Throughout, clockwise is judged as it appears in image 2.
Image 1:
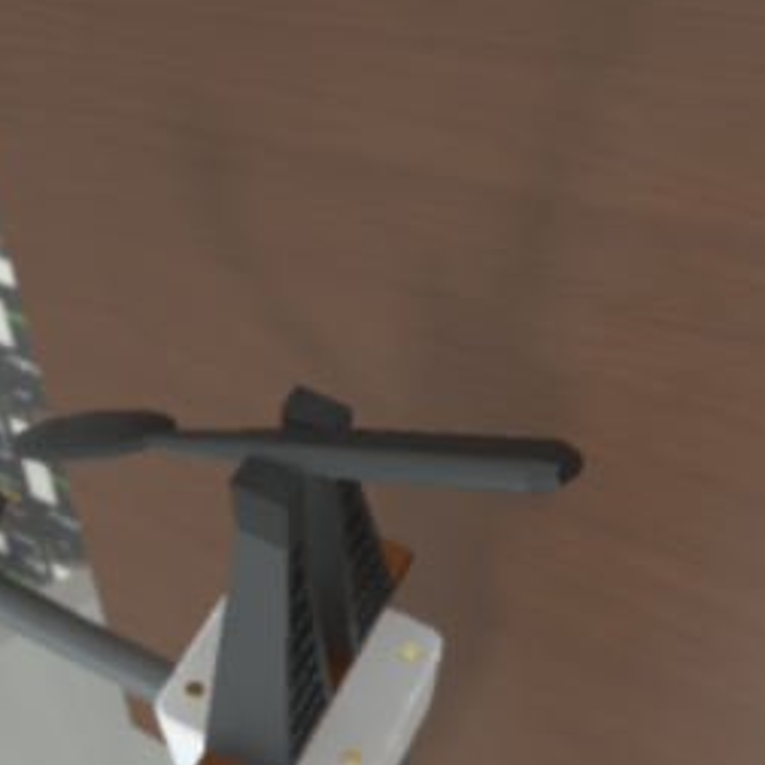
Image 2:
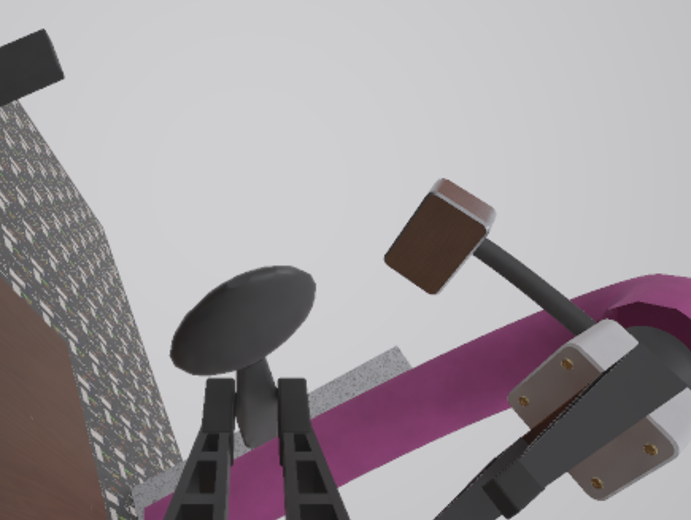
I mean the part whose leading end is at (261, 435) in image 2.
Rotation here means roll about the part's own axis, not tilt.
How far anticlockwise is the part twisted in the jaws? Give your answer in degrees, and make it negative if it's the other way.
26

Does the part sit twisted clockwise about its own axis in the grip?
no
